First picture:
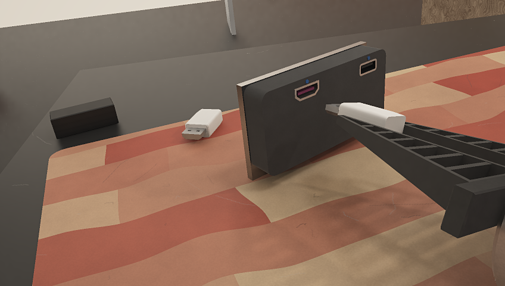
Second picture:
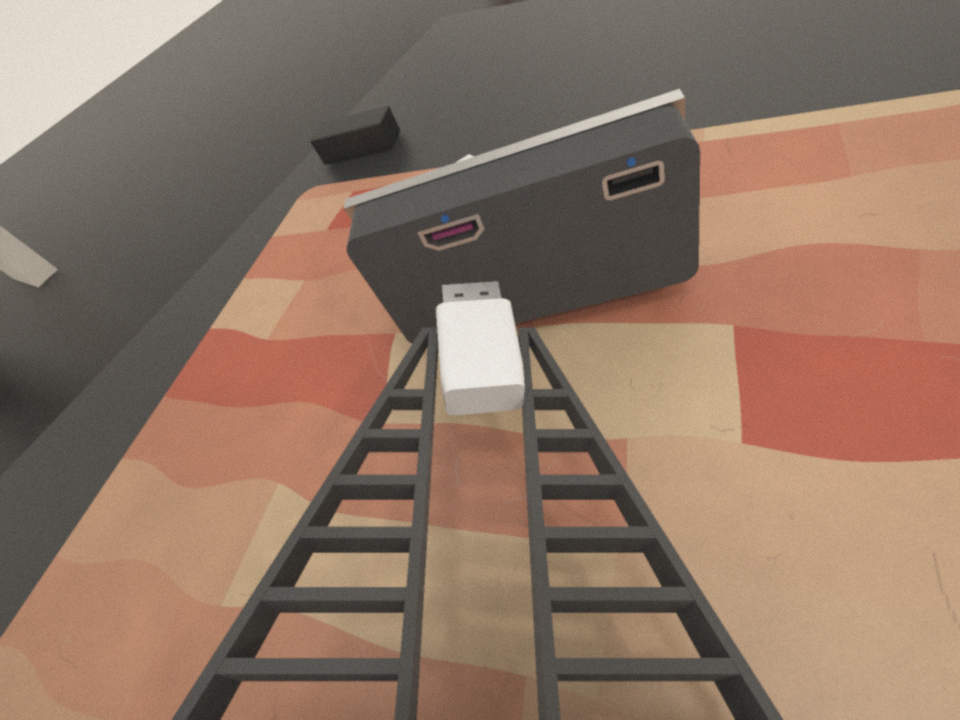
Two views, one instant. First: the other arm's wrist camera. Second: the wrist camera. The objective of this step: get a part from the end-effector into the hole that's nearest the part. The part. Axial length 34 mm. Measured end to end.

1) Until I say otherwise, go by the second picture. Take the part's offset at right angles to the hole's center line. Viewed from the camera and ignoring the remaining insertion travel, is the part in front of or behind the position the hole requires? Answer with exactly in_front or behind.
behind
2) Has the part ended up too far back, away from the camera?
Yes
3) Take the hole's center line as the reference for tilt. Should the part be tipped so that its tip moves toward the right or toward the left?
Its tip should move toward the right.
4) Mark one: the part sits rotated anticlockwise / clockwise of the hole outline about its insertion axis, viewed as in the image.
clockwise
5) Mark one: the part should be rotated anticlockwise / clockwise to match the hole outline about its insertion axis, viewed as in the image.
anticlockwise
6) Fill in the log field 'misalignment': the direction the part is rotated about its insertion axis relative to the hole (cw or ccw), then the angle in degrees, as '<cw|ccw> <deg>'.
cw 18
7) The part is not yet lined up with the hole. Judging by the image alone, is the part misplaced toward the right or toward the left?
Toward the right
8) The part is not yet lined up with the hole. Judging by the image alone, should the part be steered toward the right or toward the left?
Toward the left
